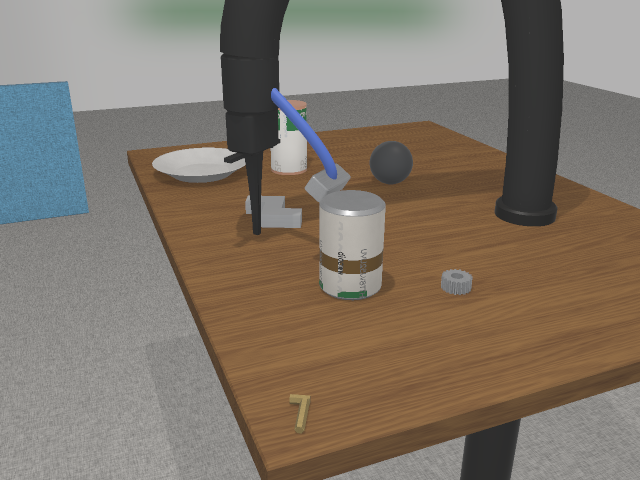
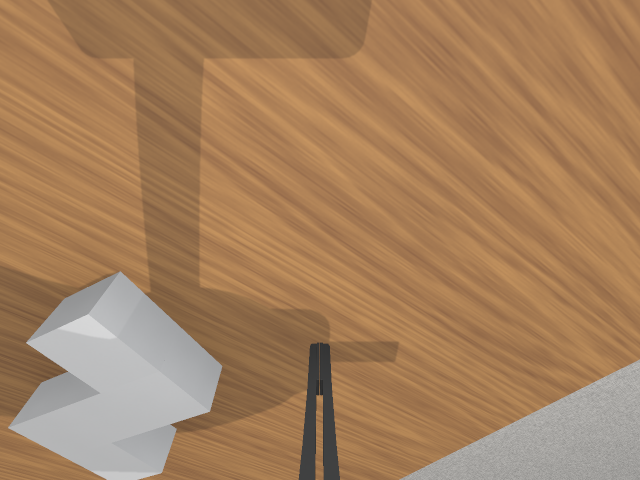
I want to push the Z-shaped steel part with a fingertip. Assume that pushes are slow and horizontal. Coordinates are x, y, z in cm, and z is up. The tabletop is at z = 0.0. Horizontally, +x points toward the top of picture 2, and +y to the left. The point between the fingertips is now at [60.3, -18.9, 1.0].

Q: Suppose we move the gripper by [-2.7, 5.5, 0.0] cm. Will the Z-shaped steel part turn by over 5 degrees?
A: Yes
